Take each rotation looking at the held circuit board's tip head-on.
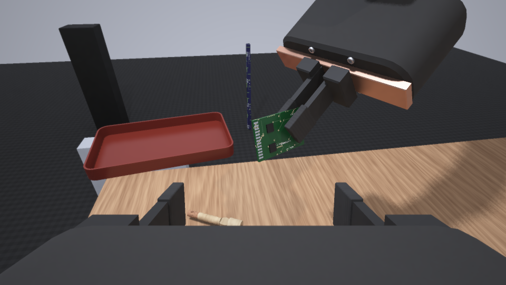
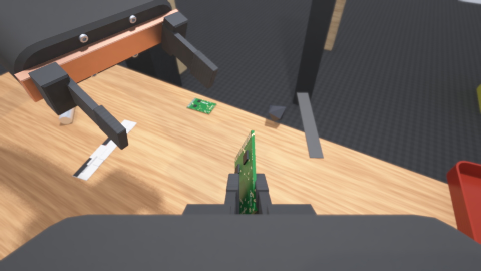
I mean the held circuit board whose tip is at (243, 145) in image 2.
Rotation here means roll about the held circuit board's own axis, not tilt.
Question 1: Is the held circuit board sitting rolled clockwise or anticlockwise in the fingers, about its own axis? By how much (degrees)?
anticlockwise, 19.3°

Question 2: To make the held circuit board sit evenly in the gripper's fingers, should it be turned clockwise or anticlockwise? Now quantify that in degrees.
clockwise, 19.3°

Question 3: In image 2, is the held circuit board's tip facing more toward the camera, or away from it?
away
